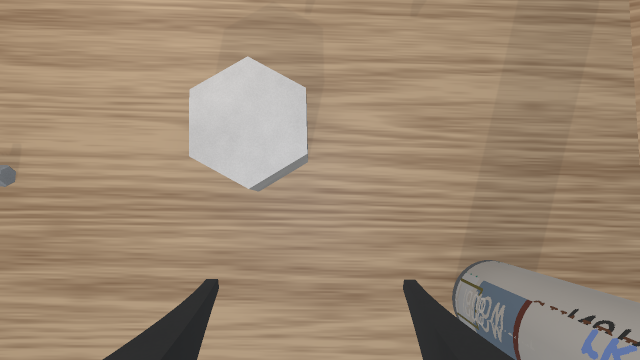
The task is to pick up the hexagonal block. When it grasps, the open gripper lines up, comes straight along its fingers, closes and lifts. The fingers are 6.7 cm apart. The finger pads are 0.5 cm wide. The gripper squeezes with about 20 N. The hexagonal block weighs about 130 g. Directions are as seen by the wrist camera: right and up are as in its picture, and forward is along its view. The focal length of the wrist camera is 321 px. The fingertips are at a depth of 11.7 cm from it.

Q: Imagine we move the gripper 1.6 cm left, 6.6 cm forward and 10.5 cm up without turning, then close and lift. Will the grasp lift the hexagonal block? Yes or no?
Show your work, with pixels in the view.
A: Open fingertips: (227, 60) and (345, 62)
Their height above the table: 4.7 cm
Way in: clear.
Between the pads: nothing. They close 1.1 cm short of it.
Answer: No
